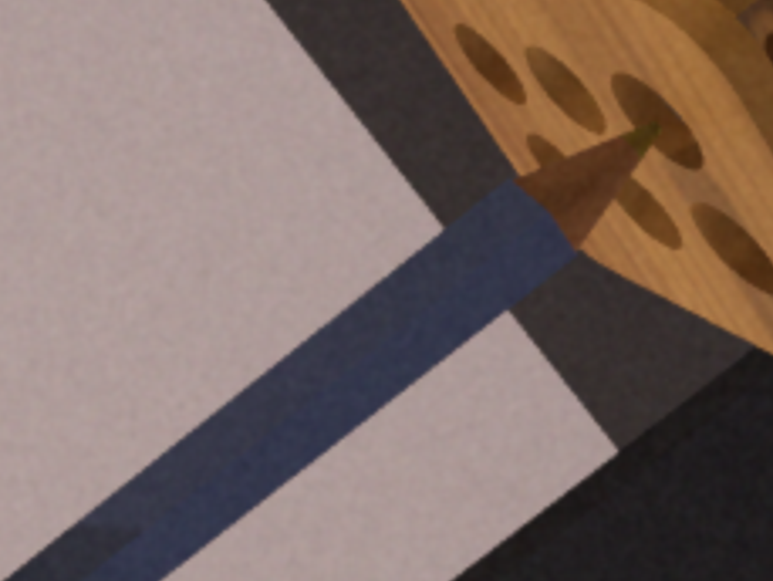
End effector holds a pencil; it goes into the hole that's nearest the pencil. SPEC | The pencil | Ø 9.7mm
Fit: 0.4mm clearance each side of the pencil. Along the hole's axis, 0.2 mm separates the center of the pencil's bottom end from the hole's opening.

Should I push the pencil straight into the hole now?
Yes. It's lined up and straight, so push it straight in.
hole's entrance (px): [656, 121]
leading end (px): [657, 125]
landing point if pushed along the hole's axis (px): [659, 124]
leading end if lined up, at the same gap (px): [654, 122]
